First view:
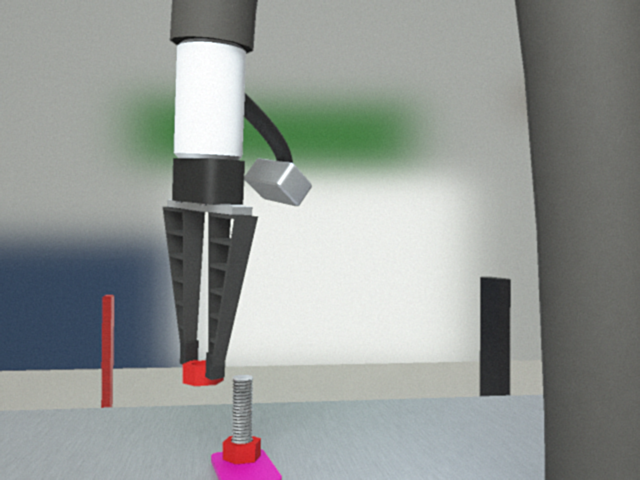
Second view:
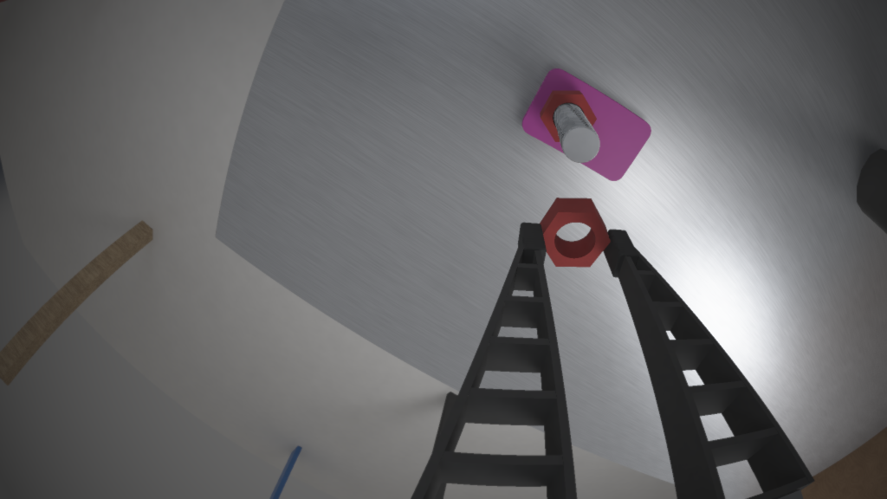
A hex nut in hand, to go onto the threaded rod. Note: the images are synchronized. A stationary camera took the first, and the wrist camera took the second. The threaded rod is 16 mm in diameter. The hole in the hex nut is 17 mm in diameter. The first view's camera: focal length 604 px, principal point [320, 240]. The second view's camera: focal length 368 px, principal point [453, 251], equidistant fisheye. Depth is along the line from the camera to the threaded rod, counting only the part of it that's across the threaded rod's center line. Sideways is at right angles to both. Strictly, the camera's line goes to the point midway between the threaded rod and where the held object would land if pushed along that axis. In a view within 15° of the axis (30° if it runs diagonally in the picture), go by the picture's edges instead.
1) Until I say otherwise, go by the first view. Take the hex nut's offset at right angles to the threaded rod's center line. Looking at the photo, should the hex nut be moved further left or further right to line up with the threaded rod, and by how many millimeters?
Further right, 29 mm
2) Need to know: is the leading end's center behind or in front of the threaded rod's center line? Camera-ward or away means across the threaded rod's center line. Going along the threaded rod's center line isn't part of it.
in front
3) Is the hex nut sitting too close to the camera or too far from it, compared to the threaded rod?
Too close
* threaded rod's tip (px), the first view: [242, 376]
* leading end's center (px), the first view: [203, 382]
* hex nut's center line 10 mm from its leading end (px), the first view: [203, 368]
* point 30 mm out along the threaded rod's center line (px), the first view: [243, 337]
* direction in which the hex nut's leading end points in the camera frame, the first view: [0.00, 1.00, -0.02]
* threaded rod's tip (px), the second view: [581, 145]
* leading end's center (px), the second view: [572, 224]
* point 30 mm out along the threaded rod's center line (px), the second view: [592, 172]
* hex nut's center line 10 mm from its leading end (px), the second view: [574, 236]
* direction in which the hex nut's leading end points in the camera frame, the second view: [0.19, -0.55, 0.81]
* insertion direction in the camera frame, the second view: [0.19, -0.55, 0.81]
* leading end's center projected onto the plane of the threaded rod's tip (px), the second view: [572, 223]
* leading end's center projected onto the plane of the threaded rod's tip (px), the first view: [203, 383]
